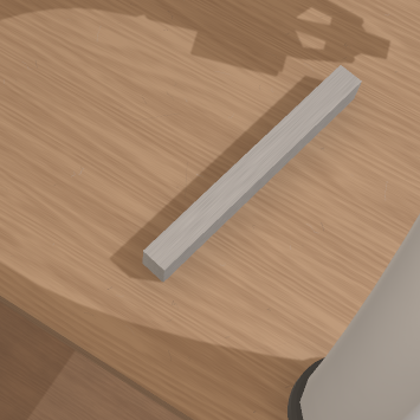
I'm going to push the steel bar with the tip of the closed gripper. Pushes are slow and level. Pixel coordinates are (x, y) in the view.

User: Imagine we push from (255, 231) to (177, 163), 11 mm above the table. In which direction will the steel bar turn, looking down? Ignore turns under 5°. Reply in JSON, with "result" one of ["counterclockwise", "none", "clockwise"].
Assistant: {"result": "clockwise"}
